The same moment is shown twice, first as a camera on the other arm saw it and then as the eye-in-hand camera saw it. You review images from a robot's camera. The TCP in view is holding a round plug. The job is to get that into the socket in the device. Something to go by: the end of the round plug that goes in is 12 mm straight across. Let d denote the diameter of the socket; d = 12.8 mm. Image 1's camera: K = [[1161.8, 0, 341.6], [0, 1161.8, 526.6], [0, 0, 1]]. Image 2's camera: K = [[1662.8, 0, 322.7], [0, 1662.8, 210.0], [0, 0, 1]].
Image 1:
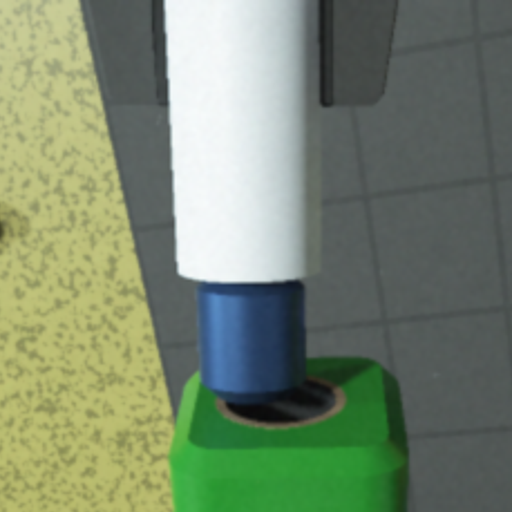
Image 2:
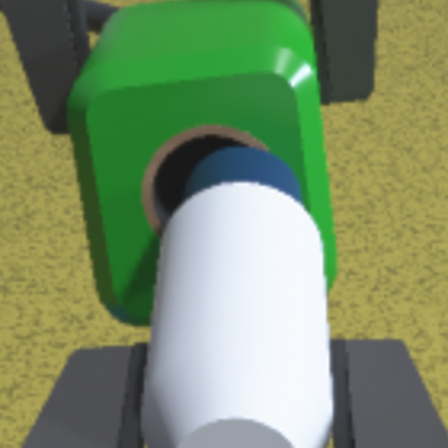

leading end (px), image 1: (253, 394)
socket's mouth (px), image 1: (280, 399)
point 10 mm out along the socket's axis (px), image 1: (277, 316)
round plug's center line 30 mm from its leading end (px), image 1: (246, 114)
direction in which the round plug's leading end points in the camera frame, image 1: [0.00, 0.93, 0.37]
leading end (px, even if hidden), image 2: (243, 192)
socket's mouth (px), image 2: (213, 194)
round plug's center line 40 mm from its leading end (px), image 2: (237, 404)
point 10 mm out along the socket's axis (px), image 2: (210, 224)
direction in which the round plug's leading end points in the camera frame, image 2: [-0.03, -0.44, 0.90]
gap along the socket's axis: 0.8 mm
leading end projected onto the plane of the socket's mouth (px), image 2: (243, 190)
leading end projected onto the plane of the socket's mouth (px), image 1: (253, 400)
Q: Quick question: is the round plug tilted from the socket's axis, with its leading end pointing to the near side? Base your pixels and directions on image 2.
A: yes
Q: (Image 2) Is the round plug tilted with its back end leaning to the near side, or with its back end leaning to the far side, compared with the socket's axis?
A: far side
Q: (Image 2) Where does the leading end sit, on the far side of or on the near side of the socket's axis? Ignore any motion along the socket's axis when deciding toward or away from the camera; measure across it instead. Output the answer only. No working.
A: near side
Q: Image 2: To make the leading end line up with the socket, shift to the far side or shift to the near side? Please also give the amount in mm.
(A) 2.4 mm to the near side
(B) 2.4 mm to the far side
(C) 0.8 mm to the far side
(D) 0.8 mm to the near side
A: C
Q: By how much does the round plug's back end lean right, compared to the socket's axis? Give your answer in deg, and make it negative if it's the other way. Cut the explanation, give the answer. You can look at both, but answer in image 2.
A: 1
